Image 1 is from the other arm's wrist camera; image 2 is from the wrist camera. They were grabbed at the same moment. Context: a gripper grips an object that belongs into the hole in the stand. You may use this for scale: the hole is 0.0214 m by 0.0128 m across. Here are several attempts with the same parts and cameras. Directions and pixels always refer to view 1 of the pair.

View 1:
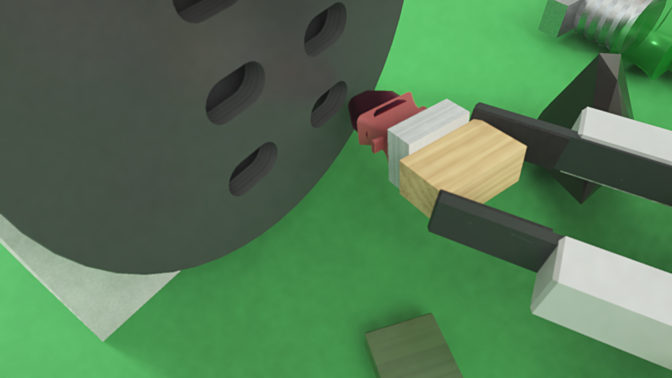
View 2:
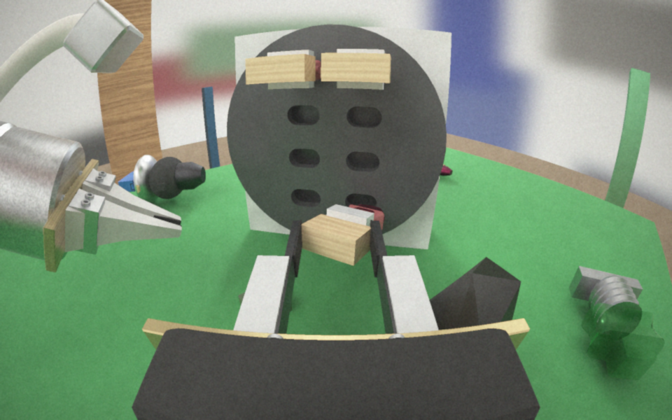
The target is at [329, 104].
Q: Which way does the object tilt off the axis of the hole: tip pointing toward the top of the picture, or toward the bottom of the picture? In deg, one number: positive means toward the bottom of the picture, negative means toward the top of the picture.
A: -9
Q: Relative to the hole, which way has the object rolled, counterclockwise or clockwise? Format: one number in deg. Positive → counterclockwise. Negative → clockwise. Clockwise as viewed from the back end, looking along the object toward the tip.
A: 0
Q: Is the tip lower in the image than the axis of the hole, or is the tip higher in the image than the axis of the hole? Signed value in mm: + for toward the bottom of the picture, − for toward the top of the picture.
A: -5.4
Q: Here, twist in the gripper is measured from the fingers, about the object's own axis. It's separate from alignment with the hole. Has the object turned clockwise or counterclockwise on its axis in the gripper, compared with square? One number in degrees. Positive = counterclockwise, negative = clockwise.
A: -3
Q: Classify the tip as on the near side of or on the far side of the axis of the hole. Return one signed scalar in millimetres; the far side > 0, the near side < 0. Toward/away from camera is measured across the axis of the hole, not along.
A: 8.4
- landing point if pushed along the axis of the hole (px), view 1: [346, 94]

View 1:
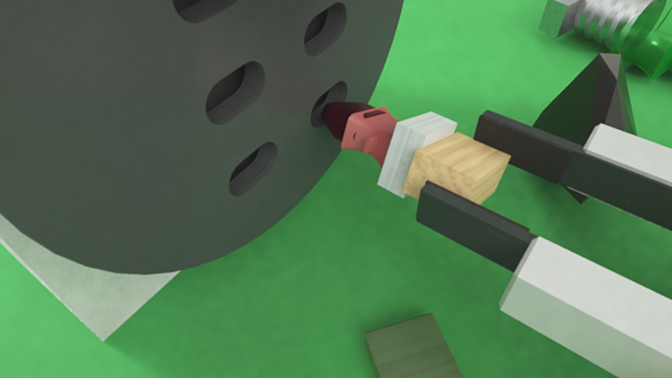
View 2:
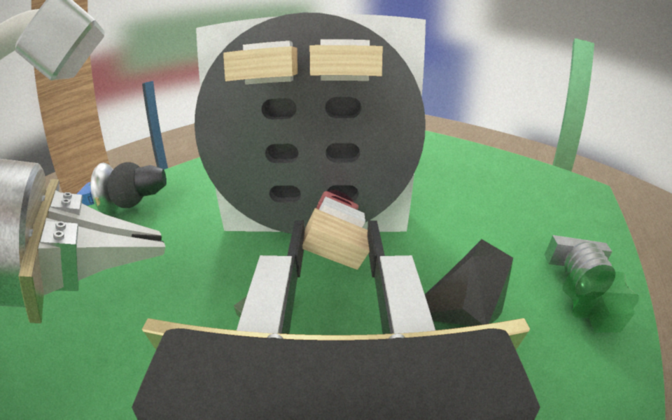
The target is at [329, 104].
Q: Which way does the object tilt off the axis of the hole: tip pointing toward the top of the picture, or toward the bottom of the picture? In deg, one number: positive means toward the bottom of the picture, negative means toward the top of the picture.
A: -1
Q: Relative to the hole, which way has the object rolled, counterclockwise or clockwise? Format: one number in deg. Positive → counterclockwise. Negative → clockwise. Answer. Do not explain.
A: -25
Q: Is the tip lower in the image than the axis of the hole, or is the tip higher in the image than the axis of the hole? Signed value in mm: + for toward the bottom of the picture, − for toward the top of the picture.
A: 1.8
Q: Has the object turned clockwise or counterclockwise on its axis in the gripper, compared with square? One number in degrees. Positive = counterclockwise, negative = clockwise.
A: -25
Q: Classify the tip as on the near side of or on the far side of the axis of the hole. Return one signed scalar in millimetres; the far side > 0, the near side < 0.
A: -1.8
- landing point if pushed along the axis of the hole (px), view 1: [325, 108]

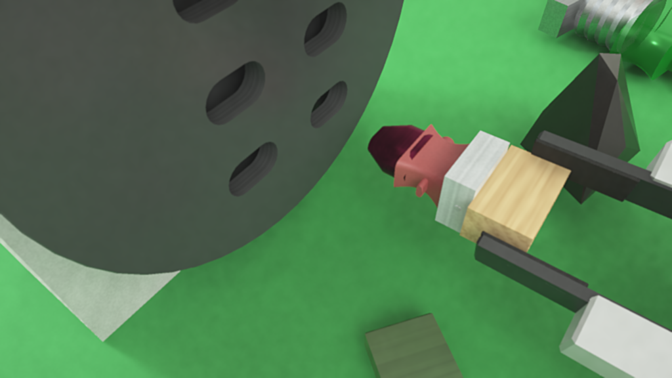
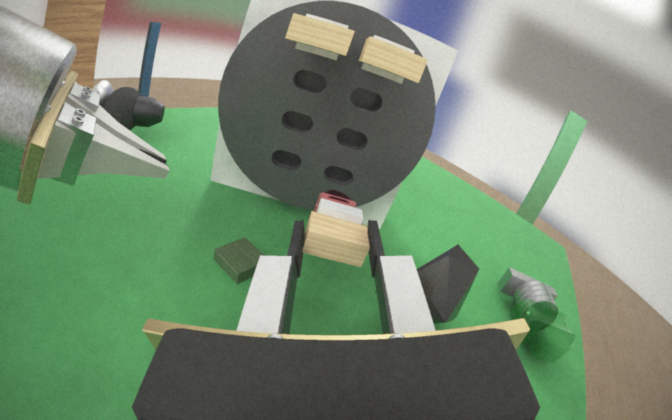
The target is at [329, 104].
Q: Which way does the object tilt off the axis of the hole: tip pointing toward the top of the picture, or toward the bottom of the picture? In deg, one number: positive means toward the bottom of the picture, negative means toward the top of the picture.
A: 0
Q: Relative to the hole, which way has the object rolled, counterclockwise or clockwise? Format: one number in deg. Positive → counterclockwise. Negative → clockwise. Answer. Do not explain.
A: 1
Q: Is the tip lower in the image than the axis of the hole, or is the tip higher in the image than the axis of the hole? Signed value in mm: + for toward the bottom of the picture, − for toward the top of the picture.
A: 3.9
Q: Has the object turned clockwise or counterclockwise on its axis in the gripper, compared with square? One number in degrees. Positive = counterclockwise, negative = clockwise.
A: -18
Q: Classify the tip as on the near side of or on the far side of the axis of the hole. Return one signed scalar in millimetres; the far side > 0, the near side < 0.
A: 3.9
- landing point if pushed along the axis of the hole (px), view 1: [329, 117]

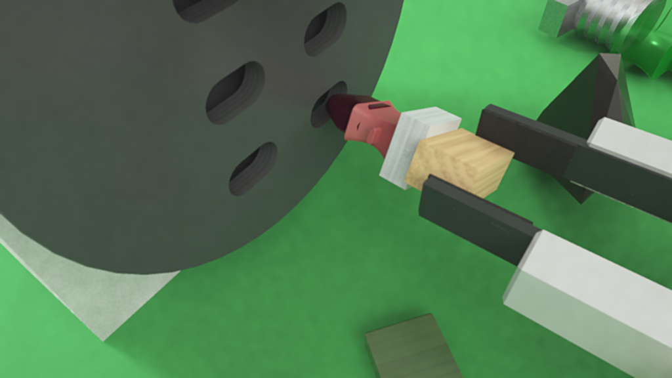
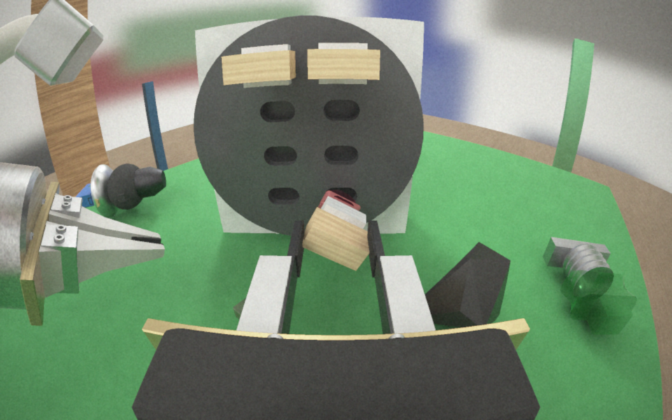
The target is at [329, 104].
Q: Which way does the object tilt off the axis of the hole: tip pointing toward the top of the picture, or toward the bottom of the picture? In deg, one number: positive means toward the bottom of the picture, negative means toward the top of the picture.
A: -2
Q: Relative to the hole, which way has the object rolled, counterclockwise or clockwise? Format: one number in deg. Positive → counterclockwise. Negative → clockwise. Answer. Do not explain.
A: -27
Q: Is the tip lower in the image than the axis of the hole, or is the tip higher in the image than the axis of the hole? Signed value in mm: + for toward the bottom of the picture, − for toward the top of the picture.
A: -1.3
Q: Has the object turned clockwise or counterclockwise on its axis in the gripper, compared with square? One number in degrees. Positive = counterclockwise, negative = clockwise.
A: -27
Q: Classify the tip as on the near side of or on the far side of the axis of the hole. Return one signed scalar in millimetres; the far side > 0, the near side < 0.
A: -1.2
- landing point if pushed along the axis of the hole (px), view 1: [329, 100]
